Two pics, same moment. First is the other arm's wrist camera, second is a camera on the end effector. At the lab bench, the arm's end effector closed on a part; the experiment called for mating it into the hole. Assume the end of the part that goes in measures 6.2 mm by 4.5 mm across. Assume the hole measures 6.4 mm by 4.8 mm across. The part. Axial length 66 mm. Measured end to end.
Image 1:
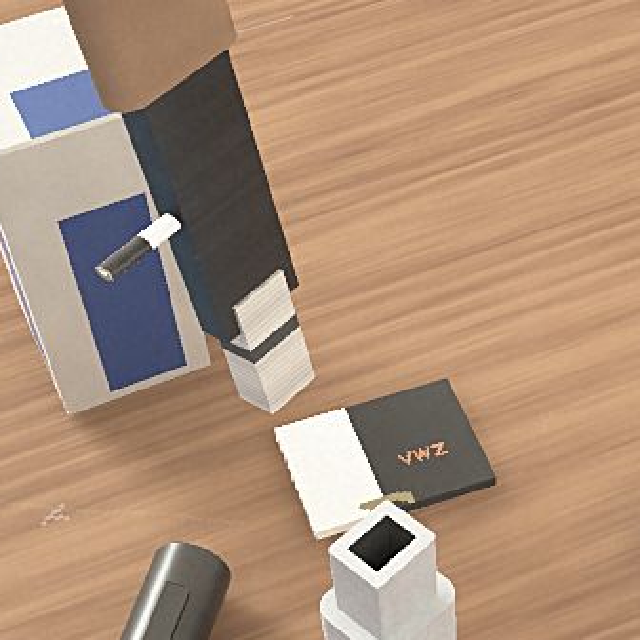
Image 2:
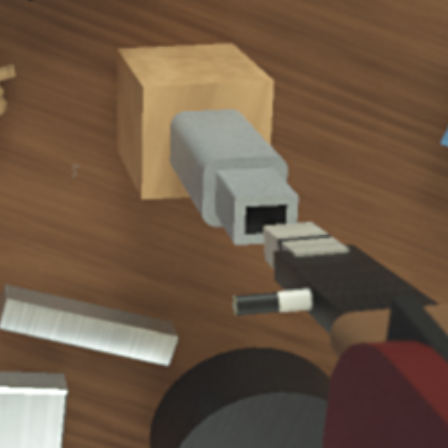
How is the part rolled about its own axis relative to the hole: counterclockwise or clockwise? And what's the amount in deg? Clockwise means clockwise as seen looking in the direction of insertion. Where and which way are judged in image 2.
counterclockwise, 3 deg

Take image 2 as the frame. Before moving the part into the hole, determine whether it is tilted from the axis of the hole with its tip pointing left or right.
right

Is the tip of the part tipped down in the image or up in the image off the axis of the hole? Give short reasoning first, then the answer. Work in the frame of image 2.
Tip at (287,240)
30 mm back along its center line: (379,316)
If it were straight, that would be at (382,365)
The difference has a component of 47.2 px up in the image
At about 8.81 px/mm, that's 47.2 / 8.81 = 5.4 mm
Its rear end leans asin(5.4 / 30) = 10° that way, so its tip points down in the image
Final answer: down

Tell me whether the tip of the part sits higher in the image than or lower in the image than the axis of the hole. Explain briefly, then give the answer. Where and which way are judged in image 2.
Tip at (287,240), hole at (265,219)
Gap along the axis ≈ 23.8 mm
Pushed straight in, it lands at (236,174)
Its miss has a component of 46.0 px up in the image
Scale that way ≈ 6.14 px/mm
Offset = 46.0 / 6.14 = 7.5 mm
Final answer: higher
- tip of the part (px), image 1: (278,388)
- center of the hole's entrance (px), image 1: (381,543)
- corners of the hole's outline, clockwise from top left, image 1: (346,548), (386,514), (417,537), (377,572)
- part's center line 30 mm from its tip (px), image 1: (188,123)
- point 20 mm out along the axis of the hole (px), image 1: (370,425)
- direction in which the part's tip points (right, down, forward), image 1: [0.18, 0.65, 0.74]
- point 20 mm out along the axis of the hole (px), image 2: (310,279)
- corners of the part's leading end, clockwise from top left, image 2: (262,225), (310,221), (312,255), (264,260)
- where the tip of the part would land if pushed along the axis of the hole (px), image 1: (303,531)

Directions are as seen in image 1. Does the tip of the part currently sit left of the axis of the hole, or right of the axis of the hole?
left

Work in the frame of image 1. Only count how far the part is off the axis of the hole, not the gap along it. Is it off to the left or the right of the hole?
left
